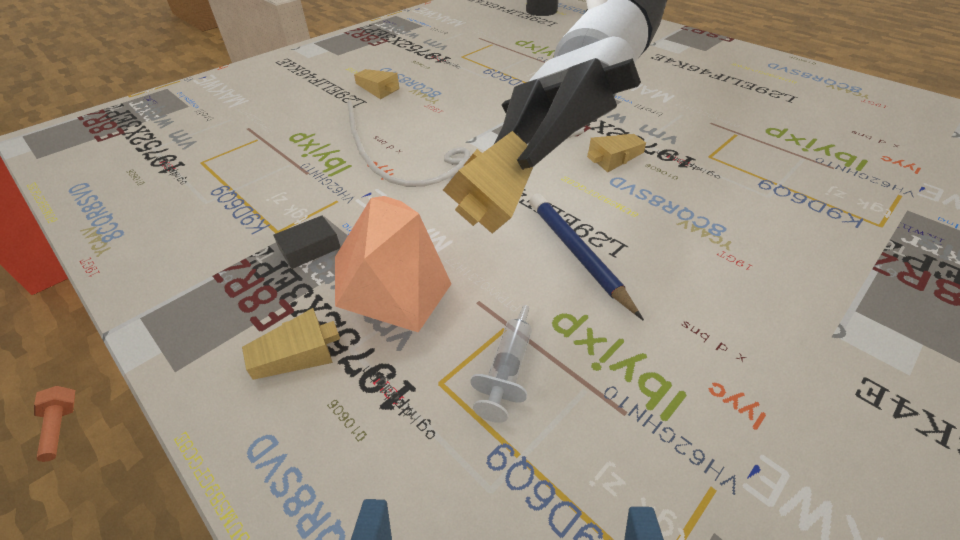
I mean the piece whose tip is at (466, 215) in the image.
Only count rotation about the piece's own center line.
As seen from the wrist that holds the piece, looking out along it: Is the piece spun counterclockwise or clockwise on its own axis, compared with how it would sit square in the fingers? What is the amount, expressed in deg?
Clockwise, 25.6°
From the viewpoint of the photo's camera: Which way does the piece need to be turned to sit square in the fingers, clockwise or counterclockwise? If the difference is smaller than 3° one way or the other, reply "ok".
Clockwise
